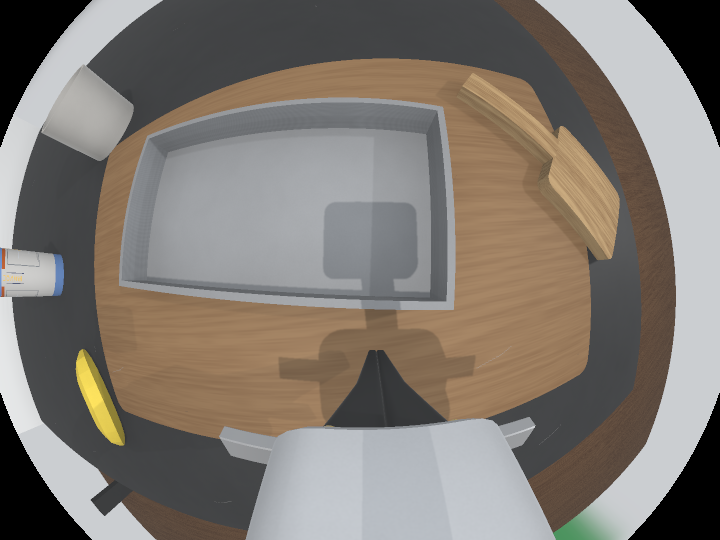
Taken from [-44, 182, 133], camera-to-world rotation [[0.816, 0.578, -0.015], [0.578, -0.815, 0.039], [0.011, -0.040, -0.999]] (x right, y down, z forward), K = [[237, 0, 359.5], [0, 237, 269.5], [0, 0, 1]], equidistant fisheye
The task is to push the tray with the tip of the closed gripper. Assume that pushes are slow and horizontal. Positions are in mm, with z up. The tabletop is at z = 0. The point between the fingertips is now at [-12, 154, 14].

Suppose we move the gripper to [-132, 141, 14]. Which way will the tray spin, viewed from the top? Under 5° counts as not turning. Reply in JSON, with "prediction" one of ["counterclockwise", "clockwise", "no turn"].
{"prediction": "clockwise"}

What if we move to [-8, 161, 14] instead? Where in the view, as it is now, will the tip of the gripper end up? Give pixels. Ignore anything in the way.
[390, 351]
